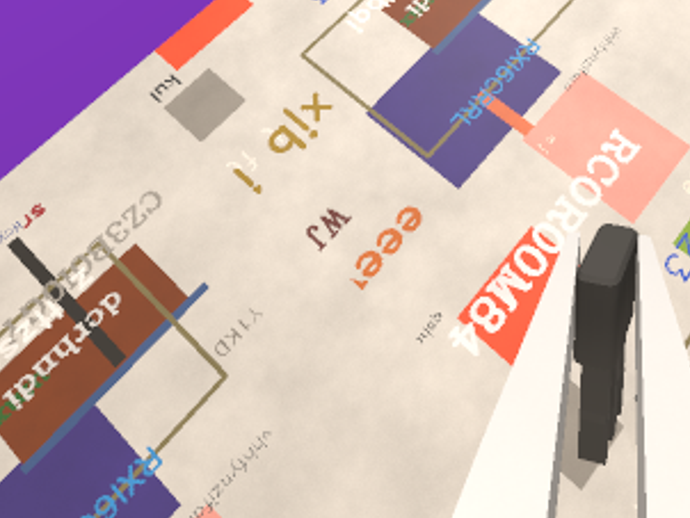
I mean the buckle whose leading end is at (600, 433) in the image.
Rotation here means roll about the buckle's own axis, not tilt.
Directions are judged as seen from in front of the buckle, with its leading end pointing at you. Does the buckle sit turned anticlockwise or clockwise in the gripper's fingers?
Anticlockwise
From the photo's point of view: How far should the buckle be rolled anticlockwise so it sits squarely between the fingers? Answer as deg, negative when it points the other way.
12.8
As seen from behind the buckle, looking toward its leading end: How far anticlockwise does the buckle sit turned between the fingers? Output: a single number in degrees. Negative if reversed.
-12.8
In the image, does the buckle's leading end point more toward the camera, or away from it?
Away
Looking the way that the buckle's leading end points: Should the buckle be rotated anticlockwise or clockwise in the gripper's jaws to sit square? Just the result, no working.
Anticlockwise
